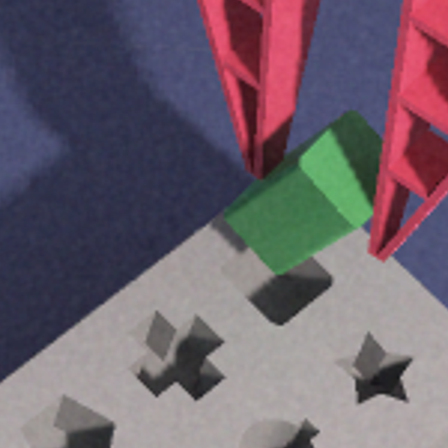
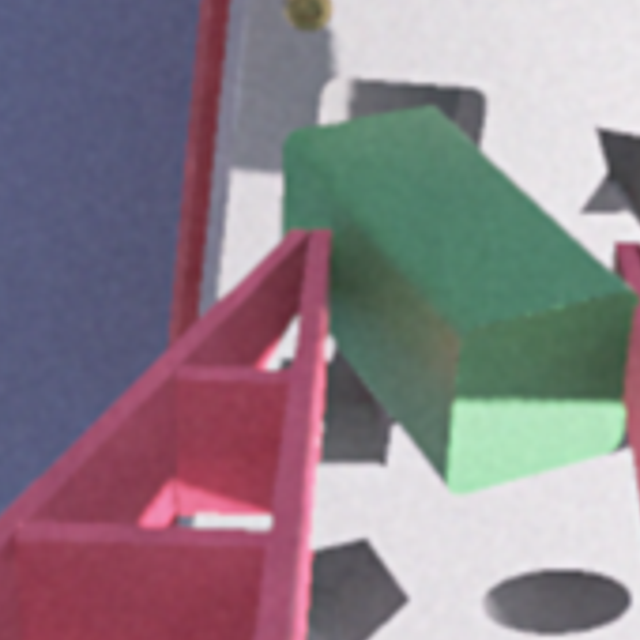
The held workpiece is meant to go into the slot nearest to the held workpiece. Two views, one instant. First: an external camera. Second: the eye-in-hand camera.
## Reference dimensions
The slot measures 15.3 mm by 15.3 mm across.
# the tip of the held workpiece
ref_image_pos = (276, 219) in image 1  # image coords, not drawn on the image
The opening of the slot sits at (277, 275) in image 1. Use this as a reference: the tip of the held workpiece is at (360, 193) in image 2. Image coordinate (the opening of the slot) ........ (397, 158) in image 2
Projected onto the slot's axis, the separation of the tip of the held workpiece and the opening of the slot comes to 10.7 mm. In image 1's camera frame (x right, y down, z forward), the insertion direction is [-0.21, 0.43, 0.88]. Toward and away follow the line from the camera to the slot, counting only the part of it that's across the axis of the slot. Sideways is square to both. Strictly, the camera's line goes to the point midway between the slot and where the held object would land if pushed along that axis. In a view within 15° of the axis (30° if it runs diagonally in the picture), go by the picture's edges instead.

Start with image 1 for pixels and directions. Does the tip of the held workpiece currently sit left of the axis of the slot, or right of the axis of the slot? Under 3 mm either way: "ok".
Left
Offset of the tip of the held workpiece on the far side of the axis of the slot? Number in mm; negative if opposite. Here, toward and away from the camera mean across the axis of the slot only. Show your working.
Image 1: tip at (276, 219), slot at (277, 275)
Image 2: tip at (360, 193), slot at (397, 158)
Let g be the gap along the axis, d the offset away from image 1's camera, and s the offset to the right in image 1
s ≈ -4.0 mm
In image 1 it looks 8.6 mm out along the axis: 0.55 g + 0.84 d + 0.01 s = 8.6
In image 2 it looks 1.8 mm out along the axis: 0.44 g - 0.9 d + 0.02 s = 1.8
Solving: g = 10.8 mm, d = 3.2 mm
=> 3.2
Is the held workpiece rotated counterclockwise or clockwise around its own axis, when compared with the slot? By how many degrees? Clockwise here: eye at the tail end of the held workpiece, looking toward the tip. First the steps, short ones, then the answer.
Across its tip, its midline runs from (247, 187) to (304, 251)
Matched to the slot, that would run from (250, 184) to (301, 254)
So it's rolled about 6° counterclockwise
=> Counterclockwise, 6°
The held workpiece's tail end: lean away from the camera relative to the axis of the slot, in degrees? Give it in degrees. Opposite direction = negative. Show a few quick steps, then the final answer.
Tip at (276, 219)
30 mm back along its center line: (352, 169)
If it were straight, that would be at (317, 121)
The difference has a component of 24.3 px towards the camera
At about 5.07 px/mm, that's 24.3 / 5.07 = 4.8 mm
Its tail end leans asin(4.8 / 30) = 9° that way, so its tip points away from the camera
=> -9
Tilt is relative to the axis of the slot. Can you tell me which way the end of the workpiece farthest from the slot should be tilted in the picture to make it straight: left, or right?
Left
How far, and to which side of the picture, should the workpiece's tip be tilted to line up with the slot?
16° to the right
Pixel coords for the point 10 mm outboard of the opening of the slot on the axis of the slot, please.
(290, 245)
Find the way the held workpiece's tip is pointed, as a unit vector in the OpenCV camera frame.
[-0.39, 0.17, 0.90]
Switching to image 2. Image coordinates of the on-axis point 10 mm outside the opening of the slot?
(414, 206)
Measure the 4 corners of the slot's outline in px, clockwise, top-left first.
(324, 75), (491, 87), (466, 237), (305, 228)
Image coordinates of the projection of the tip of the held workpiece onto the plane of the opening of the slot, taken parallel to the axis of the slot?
(346, 142)
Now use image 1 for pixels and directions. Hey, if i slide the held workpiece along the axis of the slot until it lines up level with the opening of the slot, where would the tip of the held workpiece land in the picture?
(262, 251)
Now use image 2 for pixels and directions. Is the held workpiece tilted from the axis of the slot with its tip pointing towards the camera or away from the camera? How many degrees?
Towards, 9°
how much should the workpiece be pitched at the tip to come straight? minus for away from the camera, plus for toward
-9°
